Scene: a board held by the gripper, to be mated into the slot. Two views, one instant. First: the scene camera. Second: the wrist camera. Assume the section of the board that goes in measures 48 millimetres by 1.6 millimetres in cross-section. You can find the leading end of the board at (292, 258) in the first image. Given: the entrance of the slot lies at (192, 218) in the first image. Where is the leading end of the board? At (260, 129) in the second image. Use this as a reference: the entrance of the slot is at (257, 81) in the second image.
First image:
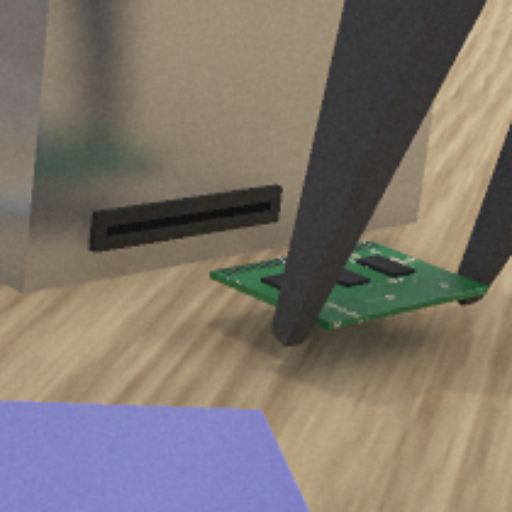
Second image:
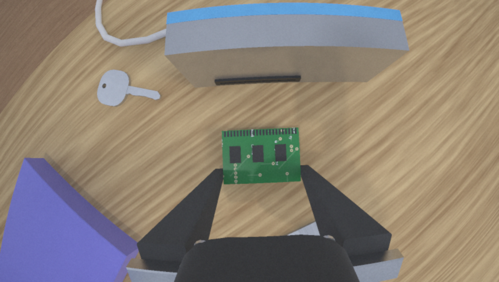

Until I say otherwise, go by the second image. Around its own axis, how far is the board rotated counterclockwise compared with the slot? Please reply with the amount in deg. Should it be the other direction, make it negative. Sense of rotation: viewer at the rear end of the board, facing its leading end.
0
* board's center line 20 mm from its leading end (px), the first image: (362, 287)
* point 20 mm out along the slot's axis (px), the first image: (255, 244)
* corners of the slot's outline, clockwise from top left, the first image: (107, 226), (271, 201), (270, 210), (106, 236)
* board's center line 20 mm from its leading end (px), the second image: (261, 161)
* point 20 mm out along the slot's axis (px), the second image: (259, 111)
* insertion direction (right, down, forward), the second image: [-0.04, -1.00, 0.07]
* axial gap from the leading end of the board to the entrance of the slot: 31.1 mm
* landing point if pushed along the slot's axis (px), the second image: (257, 81)
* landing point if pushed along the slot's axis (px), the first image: (192, 217)
